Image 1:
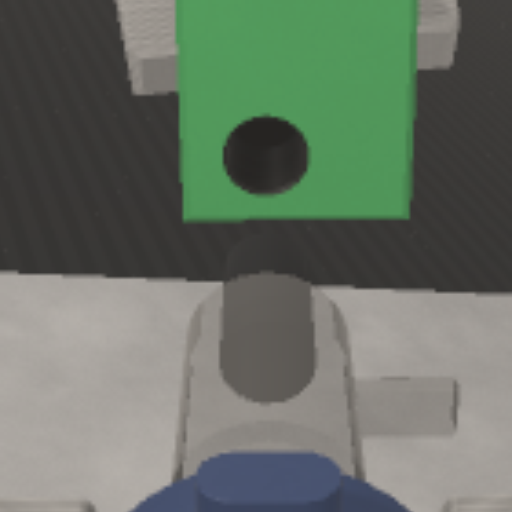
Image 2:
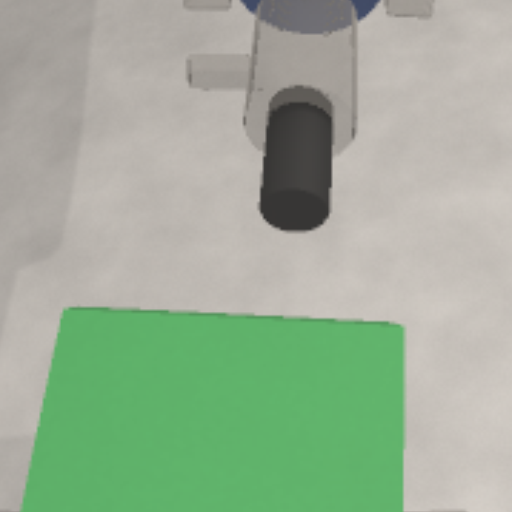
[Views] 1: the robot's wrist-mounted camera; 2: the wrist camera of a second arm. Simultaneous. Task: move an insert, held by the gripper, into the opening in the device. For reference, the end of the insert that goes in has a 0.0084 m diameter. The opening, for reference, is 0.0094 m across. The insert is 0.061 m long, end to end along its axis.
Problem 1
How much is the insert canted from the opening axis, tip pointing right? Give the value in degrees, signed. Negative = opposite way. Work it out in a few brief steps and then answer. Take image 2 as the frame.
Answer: Tip at (294, 211)
30 mm back along its center line: (304, 46)
If it were straight, that would be at (304, 46)
The difference has a component of 0.0 px left
At about 7.27 px/mm, that's 0.0 / 7.27 = 0.0 mm
Its back end leans asin(0.0 / 30) = 0° that way
Answer: 0

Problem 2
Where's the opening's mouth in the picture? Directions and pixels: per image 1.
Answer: (265, 156)

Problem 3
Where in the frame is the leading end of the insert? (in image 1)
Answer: (266, 268)

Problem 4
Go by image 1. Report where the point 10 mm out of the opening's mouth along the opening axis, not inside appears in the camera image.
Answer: (266, 190)

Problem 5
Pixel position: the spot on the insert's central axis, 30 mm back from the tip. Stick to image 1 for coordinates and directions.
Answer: (268, 450)

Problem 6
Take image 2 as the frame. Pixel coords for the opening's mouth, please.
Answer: (278, 430)

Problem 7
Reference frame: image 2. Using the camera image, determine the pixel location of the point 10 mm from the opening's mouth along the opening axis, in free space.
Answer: (284, 347)

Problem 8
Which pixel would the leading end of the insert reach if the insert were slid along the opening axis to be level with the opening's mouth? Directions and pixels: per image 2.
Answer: (278, 430)

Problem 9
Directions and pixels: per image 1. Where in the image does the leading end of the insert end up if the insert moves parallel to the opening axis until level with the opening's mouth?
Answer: (265, 156)
